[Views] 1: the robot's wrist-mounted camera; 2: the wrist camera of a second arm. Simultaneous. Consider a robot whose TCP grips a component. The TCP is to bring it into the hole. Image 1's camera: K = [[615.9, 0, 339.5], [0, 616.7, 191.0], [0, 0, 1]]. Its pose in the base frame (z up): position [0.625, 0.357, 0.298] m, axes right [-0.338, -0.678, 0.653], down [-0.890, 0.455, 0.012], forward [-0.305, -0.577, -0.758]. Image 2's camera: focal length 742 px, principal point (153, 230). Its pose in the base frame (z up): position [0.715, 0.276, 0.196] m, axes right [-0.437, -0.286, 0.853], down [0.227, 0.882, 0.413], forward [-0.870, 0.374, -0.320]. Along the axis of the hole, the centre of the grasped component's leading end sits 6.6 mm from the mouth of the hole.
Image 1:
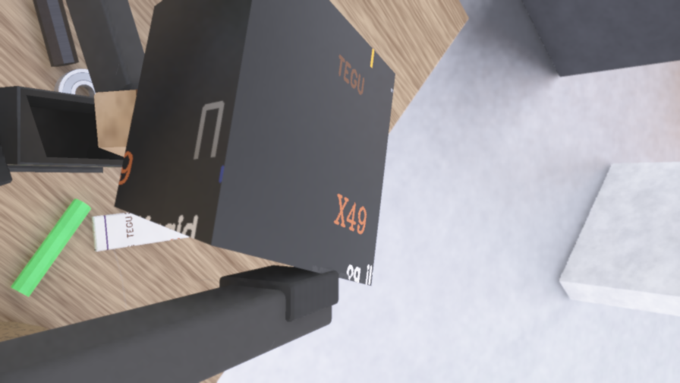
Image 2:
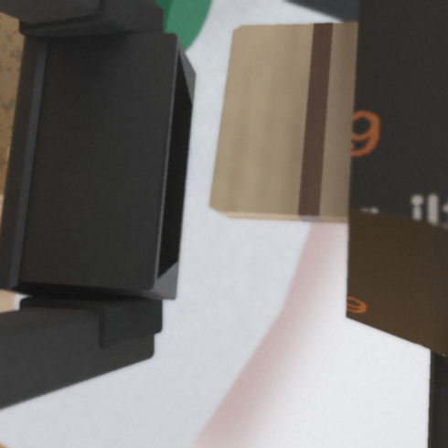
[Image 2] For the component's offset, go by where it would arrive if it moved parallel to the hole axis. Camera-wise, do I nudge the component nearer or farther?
nearer
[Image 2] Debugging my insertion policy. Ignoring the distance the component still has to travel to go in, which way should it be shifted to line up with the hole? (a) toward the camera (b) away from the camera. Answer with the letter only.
a
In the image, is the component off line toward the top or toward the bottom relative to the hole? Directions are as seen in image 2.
Toward the top
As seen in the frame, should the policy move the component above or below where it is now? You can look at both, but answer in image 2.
Below
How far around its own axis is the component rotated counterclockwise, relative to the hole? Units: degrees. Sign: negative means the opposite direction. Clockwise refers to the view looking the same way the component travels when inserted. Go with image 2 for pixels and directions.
-14
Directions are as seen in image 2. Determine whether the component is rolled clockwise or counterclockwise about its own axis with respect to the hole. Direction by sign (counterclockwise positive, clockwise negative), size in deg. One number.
-14
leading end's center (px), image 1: (143, 141)
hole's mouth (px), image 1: (97, 131)
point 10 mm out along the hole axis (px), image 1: (130, 130)
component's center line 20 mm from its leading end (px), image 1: (213, 139)
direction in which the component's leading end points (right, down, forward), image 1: [-0.89, -0.02, 0.45]
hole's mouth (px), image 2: (177, 171)
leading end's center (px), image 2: (225, 131)
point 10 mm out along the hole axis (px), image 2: (242, 173)
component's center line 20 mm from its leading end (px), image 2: (361, 133)
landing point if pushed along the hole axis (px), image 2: (183, 131)
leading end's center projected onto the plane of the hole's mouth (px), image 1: (121, 141)
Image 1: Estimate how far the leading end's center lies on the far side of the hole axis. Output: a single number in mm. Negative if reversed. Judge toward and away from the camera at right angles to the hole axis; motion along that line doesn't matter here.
+6.8
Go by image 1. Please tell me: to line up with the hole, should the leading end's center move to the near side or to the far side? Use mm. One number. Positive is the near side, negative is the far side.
+6.8
